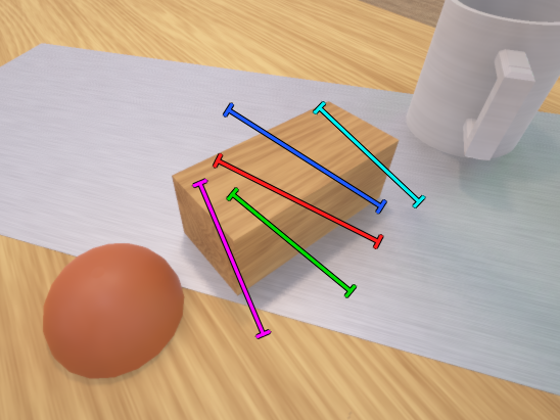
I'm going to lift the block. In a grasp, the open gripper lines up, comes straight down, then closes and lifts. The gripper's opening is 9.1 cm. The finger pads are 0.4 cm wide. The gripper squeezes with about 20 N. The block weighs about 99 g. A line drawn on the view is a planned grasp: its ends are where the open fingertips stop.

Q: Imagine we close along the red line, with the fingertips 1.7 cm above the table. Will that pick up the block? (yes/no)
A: yes
